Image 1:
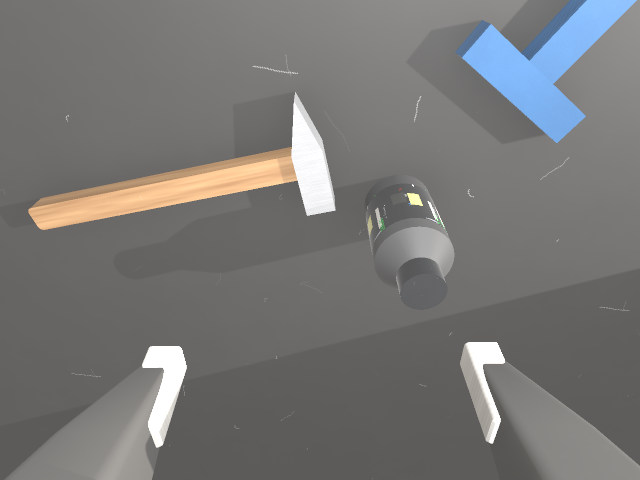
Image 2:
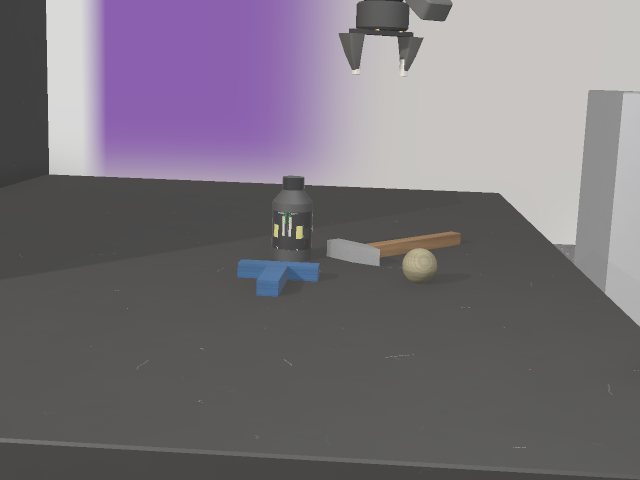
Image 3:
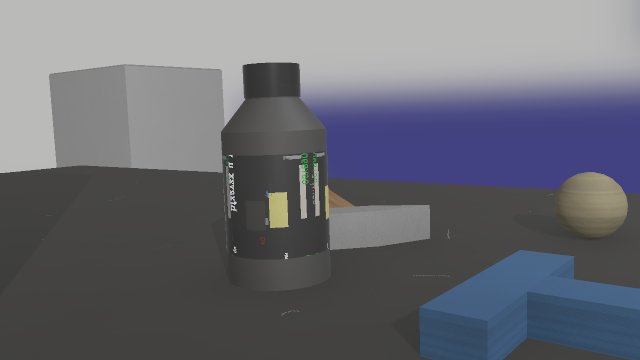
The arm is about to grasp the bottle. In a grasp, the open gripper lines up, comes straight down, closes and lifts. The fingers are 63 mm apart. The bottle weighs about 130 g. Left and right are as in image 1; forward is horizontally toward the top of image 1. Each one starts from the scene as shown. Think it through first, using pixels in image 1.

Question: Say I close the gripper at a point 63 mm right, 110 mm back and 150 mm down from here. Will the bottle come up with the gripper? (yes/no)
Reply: Open fingertips: (369, 293) and (466, 292)
Their height above the table: 88 mm
Way in: clear.
The fingers overlap it by 18 mm from their tips.
They meet a corner or a slope.
That's too steep for friction to hold.
Answer: no

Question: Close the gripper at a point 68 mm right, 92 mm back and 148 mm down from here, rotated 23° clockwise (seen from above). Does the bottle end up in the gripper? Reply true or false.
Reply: Open fingertips: (383, 256) and (472, 286)
Their height above the table: 89 mm
Way in: clear.
The fingers overlap it by 17 mm from their tips.
Width at the pads: 28 mm
Once gripped, the pads press on it about 10° from head-on.
Weight: about 130 g
Center of mass: (406, 235), 5 mm horizontally from the middle of where it's gripped
The pads can hold that.
Answer: true

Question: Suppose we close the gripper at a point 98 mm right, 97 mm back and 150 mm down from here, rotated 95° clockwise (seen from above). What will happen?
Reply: Open fingertips: (462, 312) and (490, 234)
Their height above the table: 88 mm
Way in: clear.
Between the pads: nothing. They close 19 mm to the side of it.
Answer: The fingers miss it, and close on air.

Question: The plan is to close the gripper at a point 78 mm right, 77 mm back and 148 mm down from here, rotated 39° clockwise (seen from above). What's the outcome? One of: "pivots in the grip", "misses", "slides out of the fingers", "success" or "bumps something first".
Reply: Open fingertips: (413, 224) and (484, 277)
Their height above the table: 89 mm
Way in: clear.
Between the pads: nothing. They close 8 mm to the side of it.
Answer: misses

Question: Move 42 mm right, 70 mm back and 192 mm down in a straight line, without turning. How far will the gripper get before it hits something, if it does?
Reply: Path of the gripper's tip: (323, 354) to (382, 206)
Height above the table: 238 mm to 45 mm
After 194 mm, a finger hits the bottle at (437, 230).
Answer: About 194 mm
